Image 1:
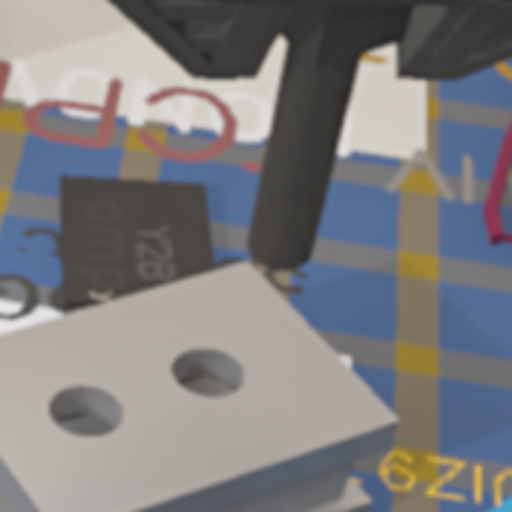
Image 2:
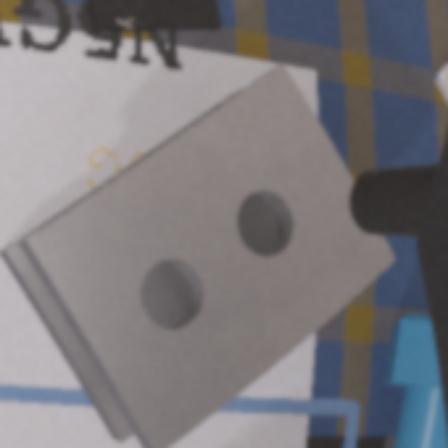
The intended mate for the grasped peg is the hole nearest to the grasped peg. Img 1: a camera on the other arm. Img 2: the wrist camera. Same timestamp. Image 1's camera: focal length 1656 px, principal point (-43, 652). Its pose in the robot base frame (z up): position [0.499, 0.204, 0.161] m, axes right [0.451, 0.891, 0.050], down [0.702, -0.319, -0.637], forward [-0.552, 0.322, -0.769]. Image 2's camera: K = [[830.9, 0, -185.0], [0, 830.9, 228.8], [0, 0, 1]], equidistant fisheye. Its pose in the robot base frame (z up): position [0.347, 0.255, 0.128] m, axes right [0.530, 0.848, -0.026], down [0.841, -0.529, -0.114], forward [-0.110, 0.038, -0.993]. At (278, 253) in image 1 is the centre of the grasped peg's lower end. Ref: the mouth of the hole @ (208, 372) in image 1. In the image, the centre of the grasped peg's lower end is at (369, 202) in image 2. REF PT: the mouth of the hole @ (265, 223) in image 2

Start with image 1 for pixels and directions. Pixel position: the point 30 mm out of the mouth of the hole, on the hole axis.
(251, 174)
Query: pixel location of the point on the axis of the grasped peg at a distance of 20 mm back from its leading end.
(308, 119)
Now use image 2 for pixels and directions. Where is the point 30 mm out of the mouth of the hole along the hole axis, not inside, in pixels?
(387, 191)
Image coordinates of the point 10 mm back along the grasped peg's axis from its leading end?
(415, 201)
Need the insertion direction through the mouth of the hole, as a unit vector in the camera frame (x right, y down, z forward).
[0.03, 0.11, 0.99]
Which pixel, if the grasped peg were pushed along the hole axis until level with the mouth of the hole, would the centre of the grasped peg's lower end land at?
(295, 221)
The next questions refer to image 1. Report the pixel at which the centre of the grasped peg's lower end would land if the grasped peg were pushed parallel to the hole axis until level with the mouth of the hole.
(248, 374)
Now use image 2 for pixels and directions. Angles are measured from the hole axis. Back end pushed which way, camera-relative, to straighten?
Away from the camera.
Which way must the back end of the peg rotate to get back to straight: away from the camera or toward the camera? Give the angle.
Away from the camera, 3°
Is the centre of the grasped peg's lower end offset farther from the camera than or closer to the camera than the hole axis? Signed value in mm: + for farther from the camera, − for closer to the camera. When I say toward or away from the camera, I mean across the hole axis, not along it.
5.2
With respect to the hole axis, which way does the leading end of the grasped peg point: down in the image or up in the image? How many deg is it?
7° up
